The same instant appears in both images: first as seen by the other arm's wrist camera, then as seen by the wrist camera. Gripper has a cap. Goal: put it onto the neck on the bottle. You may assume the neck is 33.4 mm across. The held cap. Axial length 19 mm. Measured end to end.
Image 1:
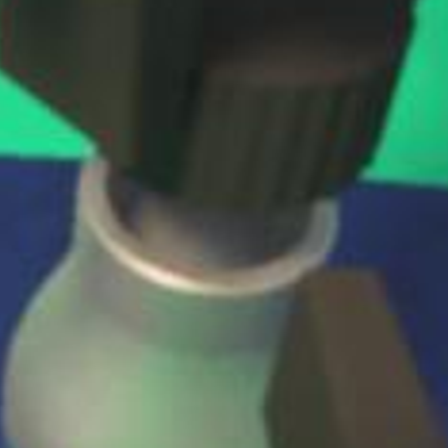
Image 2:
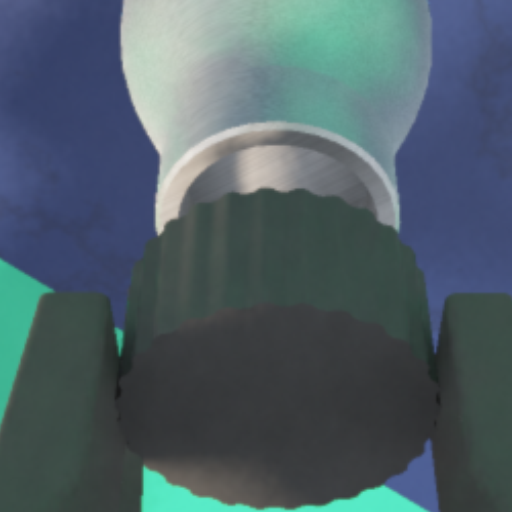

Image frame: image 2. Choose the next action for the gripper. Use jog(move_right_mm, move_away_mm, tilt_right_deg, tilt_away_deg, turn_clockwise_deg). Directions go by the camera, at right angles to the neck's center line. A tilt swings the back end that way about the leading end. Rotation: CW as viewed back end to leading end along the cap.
jog(0.0, 0.2, 0, 0, 0)
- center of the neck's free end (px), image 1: (210, 191)
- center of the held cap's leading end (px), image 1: (227, 102)
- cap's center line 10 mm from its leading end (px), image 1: (239, 37)
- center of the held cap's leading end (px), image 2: (278, 306)
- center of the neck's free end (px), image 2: (278, 228)
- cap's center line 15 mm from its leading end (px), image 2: (279, 395)
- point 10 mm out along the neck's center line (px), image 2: (278, 279)
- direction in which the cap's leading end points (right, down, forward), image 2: [-0.03, -0.78, 0.62]
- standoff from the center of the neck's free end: 15 mm
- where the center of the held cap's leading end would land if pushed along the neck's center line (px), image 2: (278, 227)
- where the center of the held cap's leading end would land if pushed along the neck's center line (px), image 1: (209, 190)
